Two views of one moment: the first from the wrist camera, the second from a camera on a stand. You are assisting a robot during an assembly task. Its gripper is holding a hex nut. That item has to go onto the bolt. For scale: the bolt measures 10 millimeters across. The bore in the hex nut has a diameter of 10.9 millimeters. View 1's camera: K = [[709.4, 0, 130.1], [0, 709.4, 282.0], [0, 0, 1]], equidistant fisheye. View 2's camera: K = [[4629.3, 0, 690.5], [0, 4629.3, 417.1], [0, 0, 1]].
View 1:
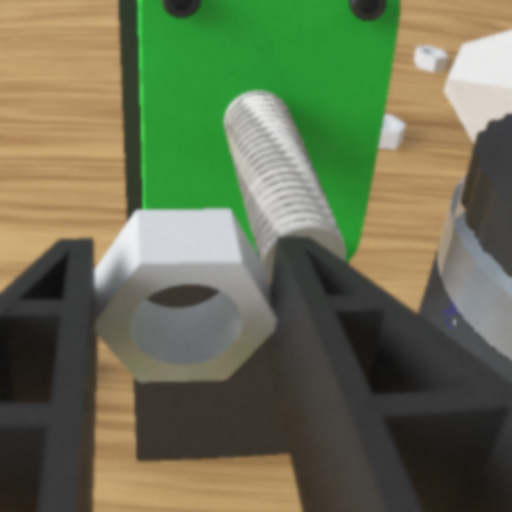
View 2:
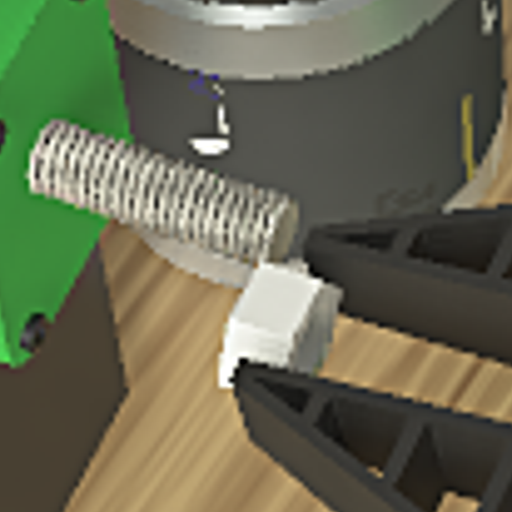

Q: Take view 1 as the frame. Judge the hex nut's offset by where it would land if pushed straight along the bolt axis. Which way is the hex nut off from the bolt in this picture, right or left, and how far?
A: Left, 13 mm
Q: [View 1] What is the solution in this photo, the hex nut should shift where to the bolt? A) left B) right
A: B
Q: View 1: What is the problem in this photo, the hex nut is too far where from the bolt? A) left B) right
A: A
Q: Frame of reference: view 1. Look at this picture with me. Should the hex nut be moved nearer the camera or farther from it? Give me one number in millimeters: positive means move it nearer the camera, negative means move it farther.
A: -4 mm
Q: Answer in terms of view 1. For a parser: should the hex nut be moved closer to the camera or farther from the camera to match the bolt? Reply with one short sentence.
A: It should be moved farther from the camera.
